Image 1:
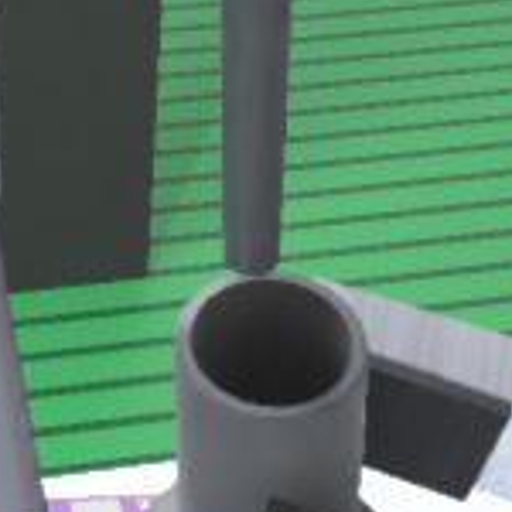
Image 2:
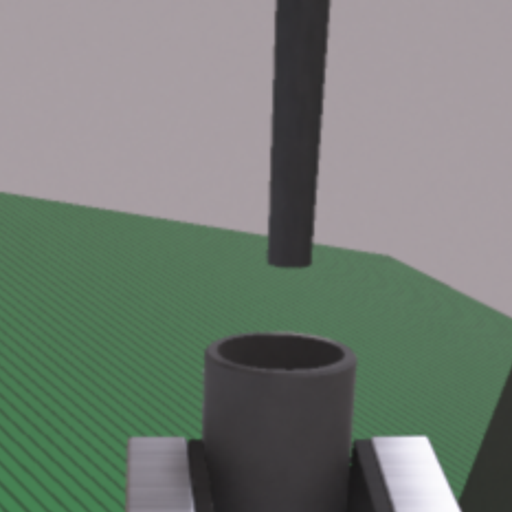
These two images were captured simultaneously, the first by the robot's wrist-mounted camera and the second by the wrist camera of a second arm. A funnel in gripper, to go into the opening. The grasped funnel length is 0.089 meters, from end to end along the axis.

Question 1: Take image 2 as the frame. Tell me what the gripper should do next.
It's lined up and straight, so slide it straight in.
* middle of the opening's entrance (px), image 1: (270, 341)
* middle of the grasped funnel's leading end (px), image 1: (251, 255)
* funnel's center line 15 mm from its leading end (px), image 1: (253, 135)
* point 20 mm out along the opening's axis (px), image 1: (274, 187)
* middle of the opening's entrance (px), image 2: (280, 351)
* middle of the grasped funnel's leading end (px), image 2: (289, 263)
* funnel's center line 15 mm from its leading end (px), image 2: (296, 132)
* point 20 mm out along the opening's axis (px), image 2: (288, 180)
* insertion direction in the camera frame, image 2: [0.00, 0.94, 0.34]
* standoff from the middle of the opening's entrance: 10.0 mm
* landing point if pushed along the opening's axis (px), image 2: (285, 346)
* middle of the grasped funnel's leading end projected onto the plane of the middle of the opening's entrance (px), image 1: (250, 330)
